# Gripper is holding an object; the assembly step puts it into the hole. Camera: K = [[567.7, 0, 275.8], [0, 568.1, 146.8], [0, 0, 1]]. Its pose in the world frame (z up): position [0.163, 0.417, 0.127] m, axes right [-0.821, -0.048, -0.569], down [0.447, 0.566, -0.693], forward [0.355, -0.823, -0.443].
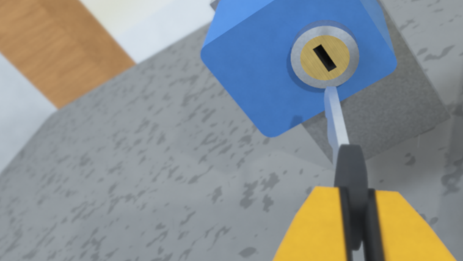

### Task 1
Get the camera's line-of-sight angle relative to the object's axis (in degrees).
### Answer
27.5 degrees
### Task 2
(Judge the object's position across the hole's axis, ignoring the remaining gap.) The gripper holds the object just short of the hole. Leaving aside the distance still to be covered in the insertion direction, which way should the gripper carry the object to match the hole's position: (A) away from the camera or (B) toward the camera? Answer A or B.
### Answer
B
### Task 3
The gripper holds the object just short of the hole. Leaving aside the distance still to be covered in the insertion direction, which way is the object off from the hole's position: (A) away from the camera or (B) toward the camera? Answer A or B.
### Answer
A
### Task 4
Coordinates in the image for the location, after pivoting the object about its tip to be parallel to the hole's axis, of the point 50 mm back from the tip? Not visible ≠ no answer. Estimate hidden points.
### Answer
(336, 230)
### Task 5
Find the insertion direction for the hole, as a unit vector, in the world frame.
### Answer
[0.00, -1.00, 0.00]
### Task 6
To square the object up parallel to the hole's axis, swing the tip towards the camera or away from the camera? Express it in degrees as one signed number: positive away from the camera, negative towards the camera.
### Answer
-2.1
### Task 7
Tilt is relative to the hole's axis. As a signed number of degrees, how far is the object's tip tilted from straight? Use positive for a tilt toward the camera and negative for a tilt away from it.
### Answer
-2.1°
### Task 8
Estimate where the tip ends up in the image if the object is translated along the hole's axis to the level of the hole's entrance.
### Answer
(326, 61)
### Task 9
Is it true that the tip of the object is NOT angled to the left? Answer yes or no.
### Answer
no
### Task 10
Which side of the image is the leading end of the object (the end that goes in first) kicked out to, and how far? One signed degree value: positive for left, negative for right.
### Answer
3.7°
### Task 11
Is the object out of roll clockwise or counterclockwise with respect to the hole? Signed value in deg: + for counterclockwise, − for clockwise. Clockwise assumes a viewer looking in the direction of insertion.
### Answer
-37.6
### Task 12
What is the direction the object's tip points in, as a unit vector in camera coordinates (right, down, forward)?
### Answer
[-0.01, -0.53, 0.85]
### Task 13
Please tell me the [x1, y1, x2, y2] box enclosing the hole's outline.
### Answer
[312, 43, 337, 72]
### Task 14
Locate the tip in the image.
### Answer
(328, 95)
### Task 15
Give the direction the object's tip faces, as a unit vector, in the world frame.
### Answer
[0.07, -1.00, 0.00]
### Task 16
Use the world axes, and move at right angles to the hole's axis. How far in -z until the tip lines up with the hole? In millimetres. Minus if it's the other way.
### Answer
-1.1
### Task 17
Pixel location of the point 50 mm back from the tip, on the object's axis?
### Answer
(353, 221)
